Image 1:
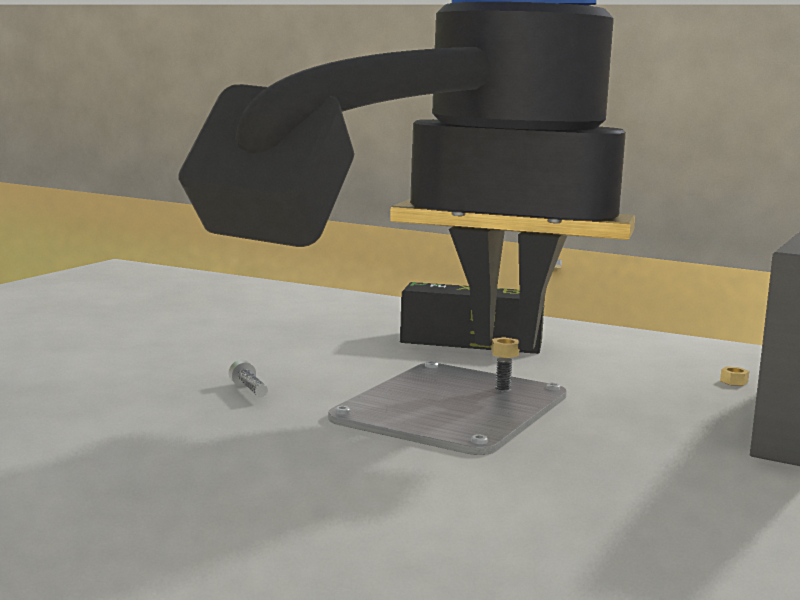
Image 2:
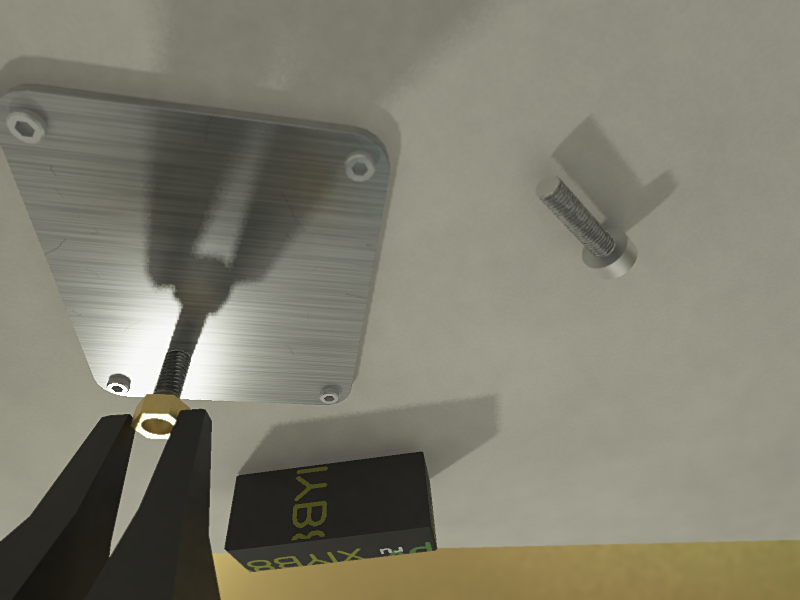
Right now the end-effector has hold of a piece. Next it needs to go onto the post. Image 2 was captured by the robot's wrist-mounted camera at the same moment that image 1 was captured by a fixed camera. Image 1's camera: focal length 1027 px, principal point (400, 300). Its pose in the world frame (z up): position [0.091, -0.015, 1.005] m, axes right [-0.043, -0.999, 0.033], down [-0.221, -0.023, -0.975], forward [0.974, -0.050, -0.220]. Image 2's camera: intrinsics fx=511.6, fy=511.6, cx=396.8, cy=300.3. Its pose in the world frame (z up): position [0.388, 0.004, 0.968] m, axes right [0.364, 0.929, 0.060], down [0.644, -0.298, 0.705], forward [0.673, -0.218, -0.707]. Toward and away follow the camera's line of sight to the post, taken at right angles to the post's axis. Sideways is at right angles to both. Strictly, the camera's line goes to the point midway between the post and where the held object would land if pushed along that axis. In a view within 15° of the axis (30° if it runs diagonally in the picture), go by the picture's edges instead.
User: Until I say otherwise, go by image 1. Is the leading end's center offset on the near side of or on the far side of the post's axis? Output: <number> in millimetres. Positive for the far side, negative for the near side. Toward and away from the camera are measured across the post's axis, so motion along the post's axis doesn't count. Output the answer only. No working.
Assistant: 0.2
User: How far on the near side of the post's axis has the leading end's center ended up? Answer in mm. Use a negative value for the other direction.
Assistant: -0.2
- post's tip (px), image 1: (504, 359)
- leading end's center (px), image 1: (505, 354)
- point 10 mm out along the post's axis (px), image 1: (506, 333)
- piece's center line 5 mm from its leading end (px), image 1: (505, 341)
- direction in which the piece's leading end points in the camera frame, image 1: [-0.03, 0.97, 0.22]
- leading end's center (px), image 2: (164, 406)
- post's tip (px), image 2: (165, 398)
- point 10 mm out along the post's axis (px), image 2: (153, 439)
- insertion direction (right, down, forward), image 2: [-0.06, -0.70, 0.71]
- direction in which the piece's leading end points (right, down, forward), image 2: [-0.06, -0.70, 0.71]
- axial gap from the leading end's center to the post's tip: 1.8 mm
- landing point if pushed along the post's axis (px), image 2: (166, 399)
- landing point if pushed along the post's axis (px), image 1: (504, 359)
